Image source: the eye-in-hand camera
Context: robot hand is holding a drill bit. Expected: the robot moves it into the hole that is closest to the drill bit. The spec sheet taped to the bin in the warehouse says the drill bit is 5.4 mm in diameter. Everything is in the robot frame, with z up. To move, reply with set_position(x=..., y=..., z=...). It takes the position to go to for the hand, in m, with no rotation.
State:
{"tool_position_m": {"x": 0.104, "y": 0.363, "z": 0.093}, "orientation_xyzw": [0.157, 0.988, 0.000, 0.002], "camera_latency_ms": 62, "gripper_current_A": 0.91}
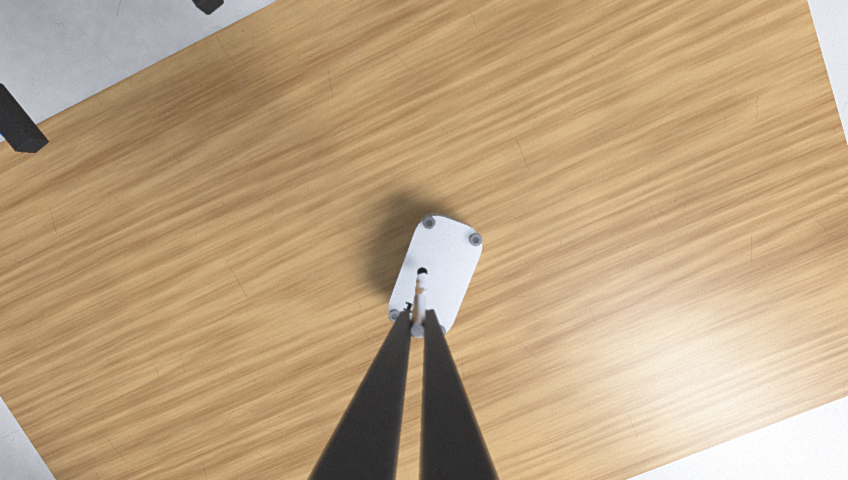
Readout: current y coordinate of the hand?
0.363
